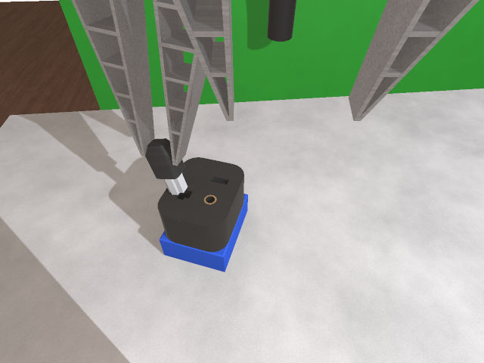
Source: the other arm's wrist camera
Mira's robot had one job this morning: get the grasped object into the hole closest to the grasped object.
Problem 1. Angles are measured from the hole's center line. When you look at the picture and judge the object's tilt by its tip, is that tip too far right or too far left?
The tip is too far right.

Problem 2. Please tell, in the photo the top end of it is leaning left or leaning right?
left

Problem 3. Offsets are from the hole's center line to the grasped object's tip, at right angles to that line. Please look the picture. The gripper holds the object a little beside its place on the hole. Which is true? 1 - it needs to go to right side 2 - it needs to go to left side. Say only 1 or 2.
1

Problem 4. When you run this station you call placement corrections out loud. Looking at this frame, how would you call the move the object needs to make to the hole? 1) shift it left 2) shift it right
2

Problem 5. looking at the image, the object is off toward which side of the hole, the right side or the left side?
the left side

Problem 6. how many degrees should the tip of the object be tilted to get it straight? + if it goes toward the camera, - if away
-12°

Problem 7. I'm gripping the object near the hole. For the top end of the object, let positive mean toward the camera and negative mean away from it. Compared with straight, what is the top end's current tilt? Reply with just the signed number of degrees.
-12

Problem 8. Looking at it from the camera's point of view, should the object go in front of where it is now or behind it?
front
